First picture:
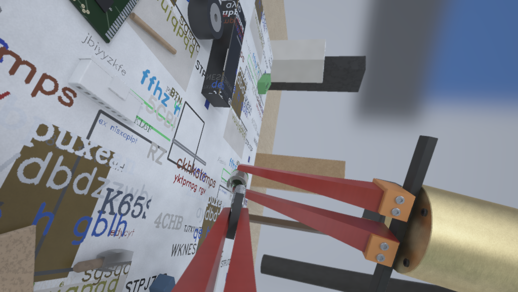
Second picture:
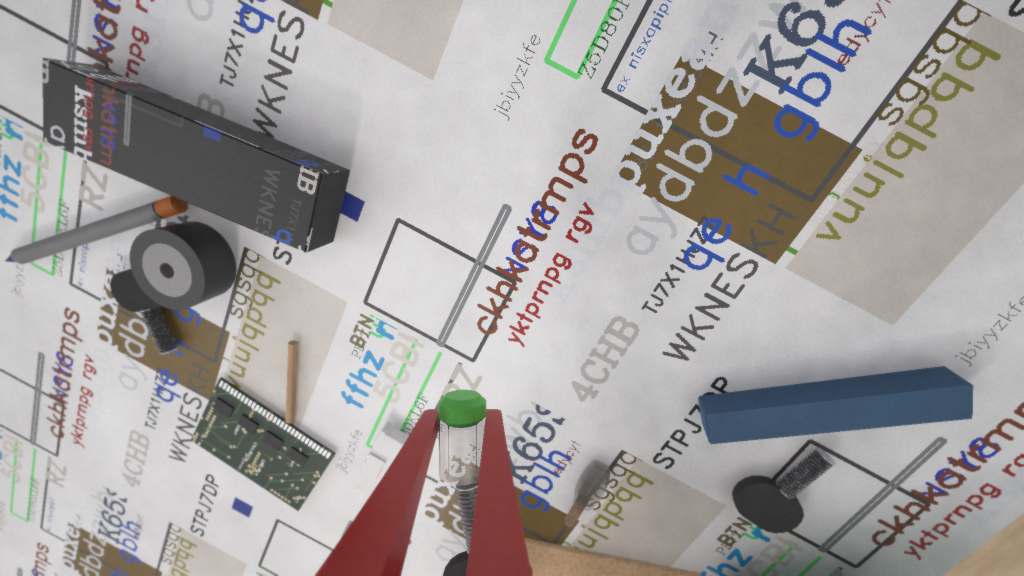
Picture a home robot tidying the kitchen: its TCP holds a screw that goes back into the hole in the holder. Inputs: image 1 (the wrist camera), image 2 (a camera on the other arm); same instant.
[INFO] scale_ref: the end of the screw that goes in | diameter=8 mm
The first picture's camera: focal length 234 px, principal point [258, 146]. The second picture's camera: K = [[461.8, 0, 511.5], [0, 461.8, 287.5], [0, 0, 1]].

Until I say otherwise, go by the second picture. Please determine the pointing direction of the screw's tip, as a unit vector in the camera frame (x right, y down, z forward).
[-0.17, -0.98, -0.05]
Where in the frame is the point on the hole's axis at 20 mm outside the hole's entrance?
[463, 539]
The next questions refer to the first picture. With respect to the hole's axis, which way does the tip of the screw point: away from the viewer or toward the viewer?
toward
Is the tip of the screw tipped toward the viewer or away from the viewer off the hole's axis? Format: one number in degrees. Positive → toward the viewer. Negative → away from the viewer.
10
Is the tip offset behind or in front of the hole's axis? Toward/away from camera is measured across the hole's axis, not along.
behind
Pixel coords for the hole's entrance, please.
[236, 185]
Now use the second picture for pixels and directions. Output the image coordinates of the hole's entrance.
[463, 474]
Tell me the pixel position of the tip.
[468, 482]
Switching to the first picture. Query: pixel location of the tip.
[240, 189]
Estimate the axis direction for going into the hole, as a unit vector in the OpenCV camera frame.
[0.02, -0.14, 0.99]
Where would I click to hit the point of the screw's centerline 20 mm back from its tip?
[237, 205]
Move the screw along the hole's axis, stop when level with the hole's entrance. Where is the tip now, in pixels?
[240, 189]
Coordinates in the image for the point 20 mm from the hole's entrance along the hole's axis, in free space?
[232, 195]
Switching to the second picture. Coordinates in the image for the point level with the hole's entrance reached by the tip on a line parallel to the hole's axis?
[468, 480]
